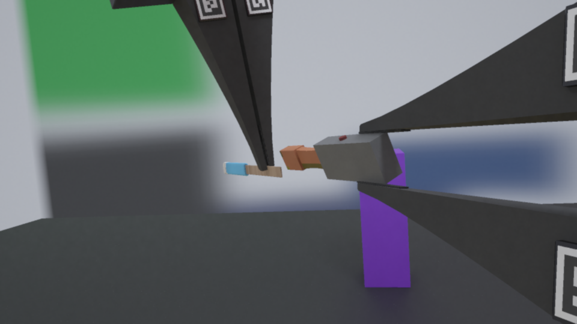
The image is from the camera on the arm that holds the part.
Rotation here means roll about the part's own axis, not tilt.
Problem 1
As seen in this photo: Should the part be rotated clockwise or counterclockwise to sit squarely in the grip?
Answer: Clockwise

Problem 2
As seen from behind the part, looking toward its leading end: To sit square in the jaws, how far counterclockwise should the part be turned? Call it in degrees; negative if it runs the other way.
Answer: -28

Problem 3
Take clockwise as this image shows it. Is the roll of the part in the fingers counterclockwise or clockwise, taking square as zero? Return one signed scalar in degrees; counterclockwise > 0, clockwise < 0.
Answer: 28

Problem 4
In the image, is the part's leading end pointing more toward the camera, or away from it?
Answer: Away

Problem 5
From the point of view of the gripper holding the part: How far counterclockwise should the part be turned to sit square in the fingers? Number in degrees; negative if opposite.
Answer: -28
